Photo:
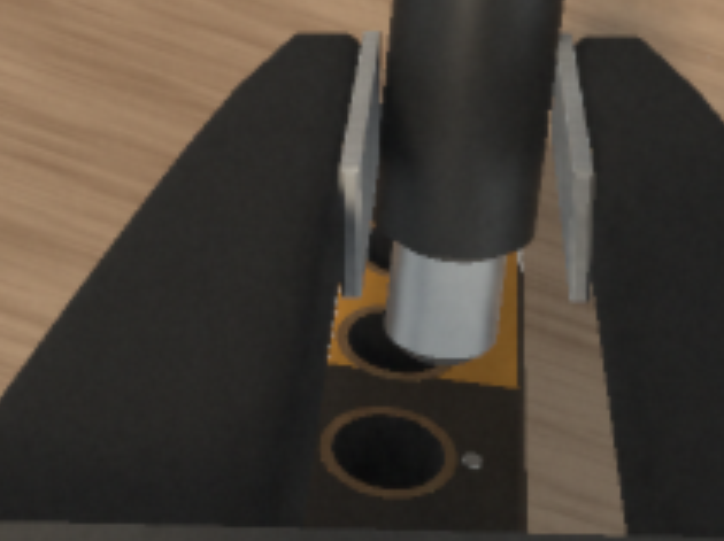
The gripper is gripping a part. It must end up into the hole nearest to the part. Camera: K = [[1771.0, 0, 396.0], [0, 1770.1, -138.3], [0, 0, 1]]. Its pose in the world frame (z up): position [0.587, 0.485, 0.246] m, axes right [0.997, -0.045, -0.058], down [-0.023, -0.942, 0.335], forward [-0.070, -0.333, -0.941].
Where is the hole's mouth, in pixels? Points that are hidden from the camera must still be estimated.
(388, 451)
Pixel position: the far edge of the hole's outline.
(394, 415)
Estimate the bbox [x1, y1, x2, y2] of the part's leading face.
[399, 325, 477, 365]
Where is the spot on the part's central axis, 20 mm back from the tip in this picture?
(459, 165)
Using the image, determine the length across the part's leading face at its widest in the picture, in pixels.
79
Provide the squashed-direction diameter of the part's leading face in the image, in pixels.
39
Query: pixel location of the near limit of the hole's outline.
(382, 489)
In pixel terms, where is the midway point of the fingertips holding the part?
(467, 85)
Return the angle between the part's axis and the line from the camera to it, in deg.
61
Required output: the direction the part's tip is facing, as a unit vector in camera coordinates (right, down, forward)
[-0.10, 0.97, 0.23]
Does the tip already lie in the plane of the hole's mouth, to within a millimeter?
No
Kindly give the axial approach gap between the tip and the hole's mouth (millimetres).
12.1
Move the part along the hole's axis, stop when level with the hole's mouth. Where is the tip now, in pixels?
(424, 440)
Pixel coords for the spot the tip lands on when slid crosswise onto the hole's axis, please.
(401, 354)
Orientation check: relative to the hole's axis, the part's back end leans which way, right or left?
Left
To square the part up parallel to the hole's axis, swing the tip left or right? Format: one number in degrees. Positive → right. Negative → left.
-2
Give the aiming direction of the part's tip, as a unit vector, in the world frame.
[-0.14, -0.98, 0.11]
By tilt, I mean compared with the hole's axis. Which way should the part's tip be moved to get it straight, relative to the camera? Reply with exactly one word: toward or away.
away
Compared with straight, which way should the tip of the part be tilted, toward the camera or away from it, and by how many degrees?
Away from the camera, 6°
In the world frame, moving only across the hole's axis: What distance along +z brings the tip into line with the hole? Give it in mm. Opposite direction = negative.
2.4
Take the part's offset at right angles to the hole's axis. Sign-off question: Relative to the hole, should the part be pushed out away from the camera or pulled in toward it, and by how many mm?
In toward the camera, 2.6 mm
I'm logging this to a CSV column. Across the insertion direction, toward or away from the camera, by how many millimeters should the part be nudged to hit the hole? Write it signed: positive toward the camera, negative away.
2.6
